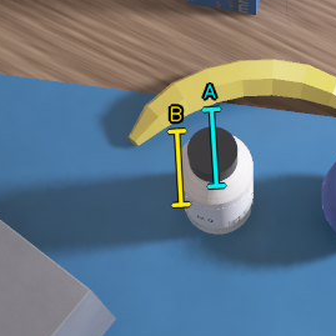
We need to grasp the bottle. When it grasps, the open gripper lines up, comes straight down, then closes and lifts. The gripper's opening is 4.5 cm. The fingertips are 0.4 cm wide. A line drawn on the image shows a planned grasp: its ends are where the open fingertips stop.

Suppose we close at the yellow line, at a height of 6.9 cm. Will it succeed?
No.
